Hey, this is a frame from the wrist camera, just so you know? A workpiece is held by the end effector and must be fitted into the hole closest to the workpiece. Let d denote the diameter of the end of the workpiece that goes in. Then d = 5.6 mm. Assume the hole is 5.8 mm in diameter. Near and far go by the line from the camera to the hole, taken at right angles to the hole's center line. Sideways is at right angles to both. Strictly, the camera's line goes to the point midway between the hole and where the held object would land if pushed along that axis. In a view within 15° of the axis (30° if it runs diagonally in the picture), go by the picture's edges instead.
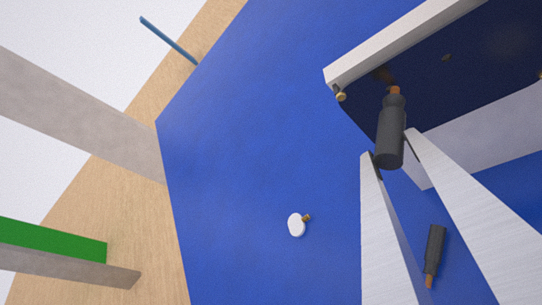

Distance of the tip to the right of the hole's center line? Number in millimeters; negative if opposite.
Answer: 2.7
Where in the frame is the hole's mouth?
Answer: (390, 89)
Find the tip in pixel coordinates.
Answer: (395, 88)
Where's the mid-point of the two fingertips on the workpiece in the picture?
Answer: (386, 143)
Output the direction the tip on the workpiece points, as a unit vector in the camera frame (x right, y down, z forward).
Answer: [0.31, -0.77, 0.56]
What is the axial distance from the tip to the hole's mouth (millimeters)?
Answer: 3.0 mm
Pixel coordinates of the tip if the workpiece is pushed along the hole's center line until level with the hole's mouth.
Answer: (393, 86)
